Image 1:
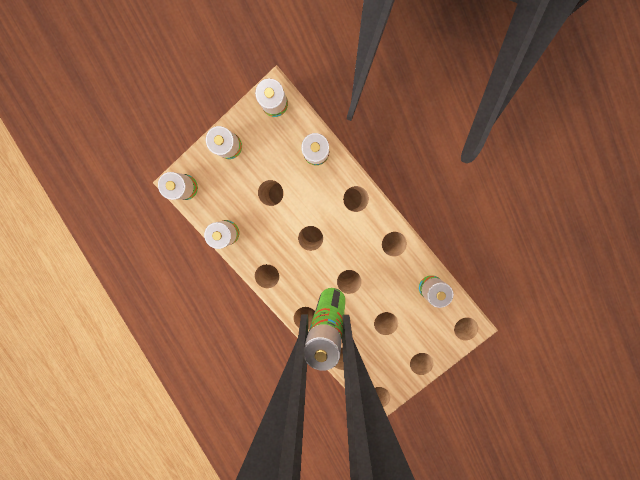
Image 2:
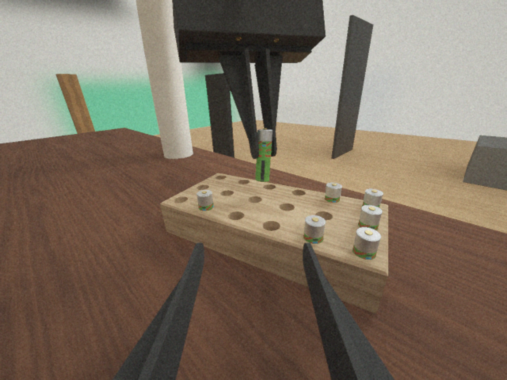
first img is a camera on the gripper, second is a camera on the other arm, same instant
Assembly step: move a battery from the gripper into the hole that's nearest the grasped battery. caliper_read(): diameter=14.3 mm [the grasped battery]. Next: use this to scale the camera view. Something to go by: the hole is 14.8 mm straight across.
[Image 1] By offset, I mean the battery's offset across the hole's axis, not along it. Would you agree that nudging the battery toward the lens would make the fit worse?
No
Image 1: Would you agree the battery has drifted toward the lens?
No
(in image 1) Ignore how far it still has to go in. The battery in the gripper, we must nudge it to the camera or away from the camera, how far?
To the camera, 3.2 mm.
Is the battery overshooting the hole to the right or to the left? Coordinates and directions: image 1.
left
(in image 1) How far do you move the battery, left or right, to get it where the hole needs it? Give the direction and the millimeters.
11.1 mm right
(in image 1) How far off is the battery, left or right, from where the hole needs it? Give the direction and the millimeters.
11.1 mm left
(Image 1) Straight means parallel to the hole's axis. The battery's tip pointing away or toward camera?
toward
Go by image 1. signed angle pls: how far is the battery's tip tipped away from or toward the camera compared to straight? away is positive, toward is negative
-4°
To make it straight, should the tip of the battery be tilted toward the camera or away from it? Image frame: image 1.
The tip should be tilted 4° away from the camera.
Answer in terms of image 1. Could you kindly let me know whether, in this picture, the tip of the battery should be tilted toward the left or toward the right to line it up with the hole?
The tip should be tilted toward the left.
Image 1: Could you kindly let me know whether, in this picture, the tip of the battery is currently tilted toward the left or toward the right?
The tip is tilted toward the right.
